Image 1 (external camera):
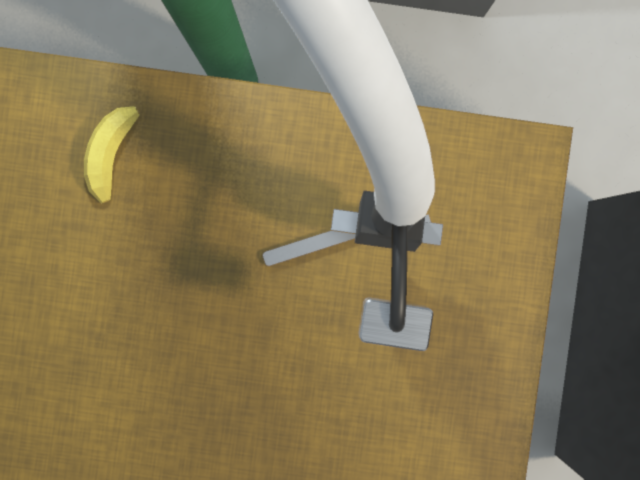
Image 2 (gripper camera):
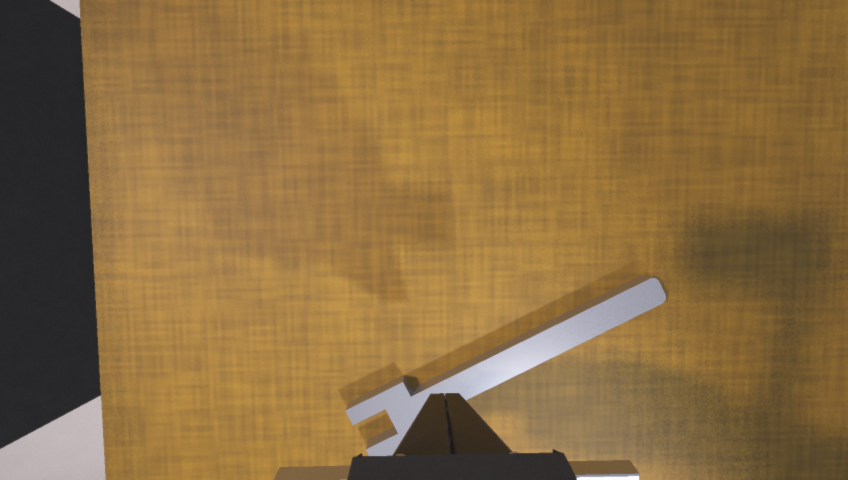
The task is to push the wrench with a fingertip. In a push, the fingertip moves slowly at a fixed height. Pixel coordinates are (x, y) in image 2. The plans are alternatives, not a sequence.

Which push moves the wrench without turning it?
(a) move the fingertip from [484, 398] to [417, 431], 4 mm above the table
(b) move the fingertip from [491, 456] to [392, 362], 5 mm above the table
(a)

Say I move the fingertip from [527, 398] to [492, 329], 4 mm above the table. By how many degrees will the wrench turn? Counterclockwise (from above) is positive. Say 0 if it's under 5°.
18

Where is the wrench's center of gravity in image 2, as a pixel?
[494, 366]
